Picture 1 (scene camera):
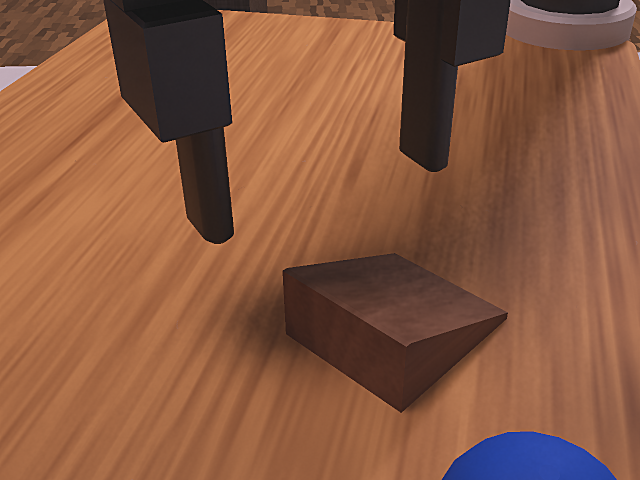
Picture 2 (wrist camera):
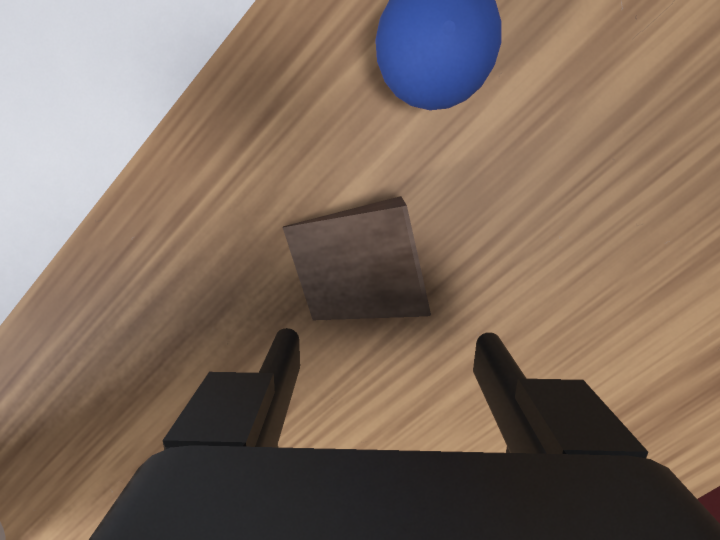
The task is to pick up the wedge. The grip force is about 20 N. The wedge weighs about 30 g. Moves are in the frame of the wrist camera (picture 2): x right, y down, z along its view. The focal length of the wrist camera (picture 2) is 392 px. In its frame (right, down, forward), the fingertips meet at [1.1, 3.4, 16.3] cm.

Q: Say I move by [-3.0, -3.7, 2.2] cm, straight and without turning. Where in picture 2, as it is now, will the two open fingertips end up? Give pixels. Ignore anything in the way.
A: [244, 261] and [396, 264]

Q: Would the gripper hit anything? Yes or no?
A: Yes

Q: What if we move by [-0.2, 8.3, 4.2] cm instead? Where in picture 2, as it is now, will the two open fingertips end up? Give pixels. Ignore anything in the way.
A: [308, 492] and [445, 495]

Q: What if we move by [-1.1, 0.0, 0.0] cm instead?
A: [273, 349] and [445, 353]
